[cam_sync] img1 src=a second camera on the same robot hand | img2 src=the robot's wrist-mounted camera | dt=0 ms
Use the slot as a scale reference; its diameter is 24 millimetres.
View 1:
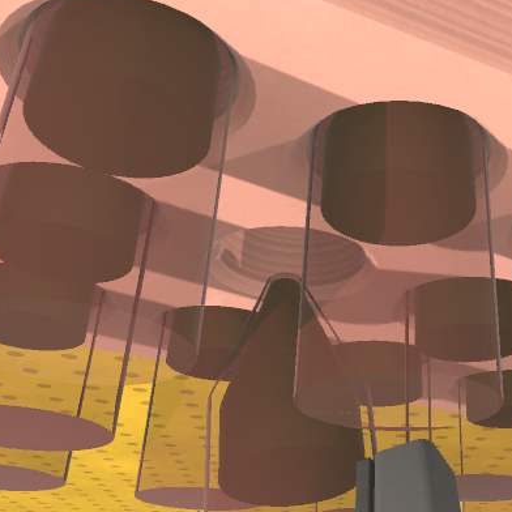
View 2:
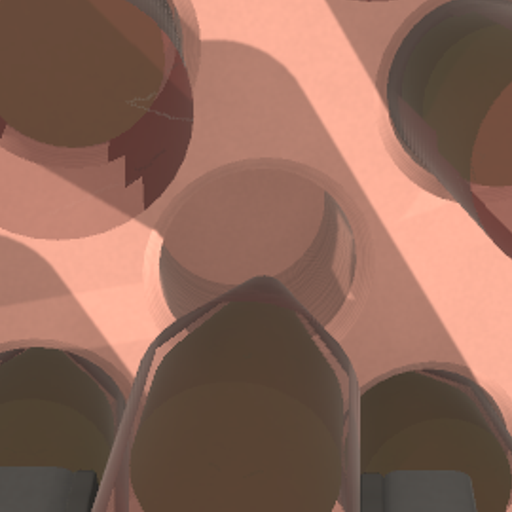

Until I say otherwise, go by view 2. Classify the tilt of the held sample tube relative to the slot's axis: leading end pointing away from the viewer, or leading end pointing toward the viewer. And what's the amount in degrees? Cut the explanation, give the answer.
4° toward
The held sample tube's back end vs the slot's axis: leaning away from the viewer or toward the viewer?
away
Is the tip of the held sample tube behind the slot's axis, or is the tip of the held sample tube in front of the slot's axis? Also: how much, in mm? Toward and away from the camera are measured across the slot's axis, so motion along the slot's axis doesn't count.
2 mm behind
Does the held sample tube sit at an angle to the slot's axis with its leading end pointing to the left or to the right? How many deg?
13° right
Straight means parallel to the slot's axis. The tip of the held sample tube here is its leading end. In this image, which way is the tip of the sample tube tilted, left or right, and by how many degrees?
Right, 13 degrees
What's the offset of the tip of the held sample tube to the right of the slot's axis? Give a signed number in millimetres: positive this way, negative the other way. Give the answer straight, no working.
-1
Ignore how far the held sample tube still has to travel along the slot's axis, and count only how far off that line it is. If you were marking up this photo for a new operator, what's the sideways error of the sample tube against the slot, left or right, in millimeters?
Left, 1 mm
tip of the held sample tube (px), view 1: (284, 283)
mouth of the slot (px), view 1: (291, 267)
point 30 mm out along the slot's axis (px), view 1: (276, 459)
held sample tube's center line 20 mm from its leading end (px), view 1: (289, 399)
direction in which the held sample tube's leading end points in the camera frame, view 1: [-0.11, -0.74, 0.66]
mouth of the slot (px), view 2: (261, 269)
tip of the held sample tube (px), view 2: (263, 297)
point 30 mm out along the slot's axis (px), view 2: (297, 387)
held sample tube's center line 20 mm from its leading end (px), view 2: (247, 398)
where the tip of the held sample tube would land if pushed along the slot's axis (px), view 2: (260, 285)
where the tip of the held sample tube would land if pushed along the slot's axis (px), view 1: (286, 262)
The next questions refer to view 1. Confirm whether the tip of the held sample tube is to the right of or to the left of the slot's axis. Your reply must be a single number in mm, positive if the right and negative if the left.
-1
